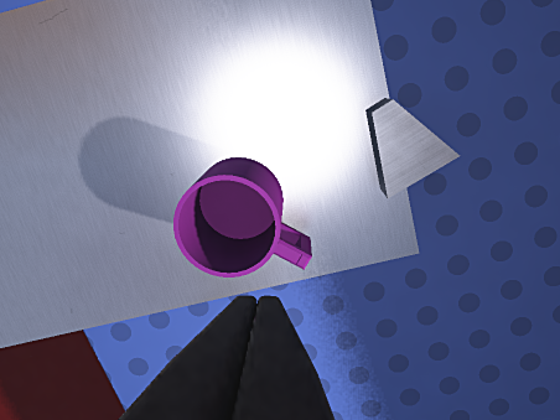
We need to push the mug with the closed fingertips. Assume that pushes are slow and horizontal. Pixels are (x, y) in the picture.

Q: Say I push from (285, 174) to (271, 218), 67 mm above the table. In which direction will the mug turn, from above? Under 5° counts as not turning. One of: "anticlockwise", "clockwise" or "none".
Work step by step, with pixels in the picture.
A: In the picture, it goes mostly down.
The center of mass is at (242, 214). Projected to the push's height, it's at (236, 227).
The push's line passes right of the center of mass.
Pushing down, right of the center of mass, turns it clockwise.
Answer: clockwise
